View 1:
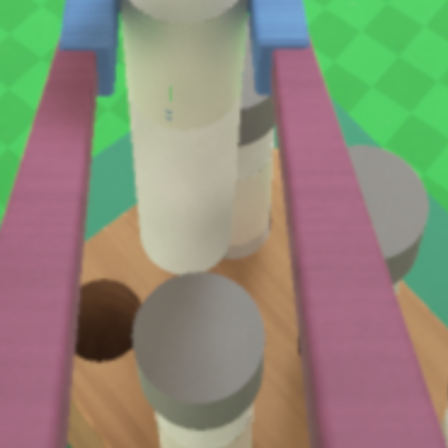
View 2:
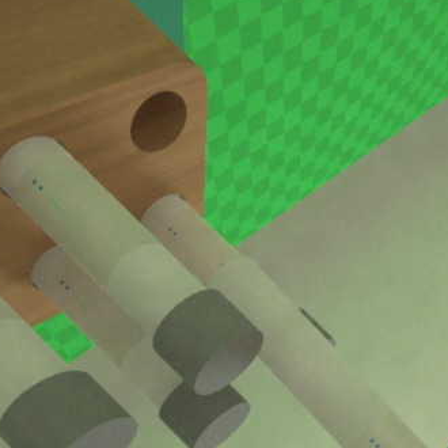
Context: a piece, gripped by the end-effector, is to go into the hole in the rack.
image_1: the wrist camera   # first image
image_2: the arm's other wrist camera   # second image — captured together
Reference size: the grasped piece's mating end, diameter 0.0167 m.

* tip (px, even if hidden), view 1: [186, 232]
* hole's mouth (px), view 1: [102, 319]
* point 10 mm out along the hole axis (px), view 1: [97, 301]
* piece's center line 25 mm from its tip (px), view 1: [185, 174]
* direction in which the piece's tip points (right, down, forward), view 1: [0.01, 0.59, 0.80]
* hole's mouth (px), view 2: [159, 122]
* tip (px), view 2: [227, 277]
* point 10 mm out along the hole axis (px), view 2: [186, 148]
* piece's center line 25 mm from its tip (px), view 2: [288, 343]
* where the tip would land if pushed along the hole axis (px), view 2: [130, 183]
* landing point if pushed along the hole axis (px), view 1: [192, 310]

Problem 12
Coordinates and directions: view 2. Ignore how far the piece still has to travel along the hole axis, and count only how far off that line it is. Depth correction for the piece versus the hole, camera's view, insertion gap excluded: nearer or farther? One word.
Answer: nearer

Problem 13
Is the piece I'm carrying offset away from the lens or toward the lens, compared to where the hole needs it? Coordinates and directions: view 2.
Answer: It's offset away from the lens.

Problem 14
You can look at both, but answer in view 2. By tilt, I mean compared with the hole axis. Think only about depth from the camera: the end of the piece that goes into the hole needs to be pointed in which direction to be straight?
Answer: Toward the camera

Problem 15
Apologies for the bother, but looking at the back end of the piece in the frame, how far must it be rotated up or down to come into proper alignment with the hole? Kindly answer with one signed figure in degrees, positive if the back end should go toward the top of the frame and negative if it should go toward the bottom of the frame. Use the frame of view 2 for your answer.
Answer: +2.5°

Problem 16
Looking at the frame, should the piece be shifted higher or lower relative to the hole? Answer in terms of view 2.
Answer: Higher

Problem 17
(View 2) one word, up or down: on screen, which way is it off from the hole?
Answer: down
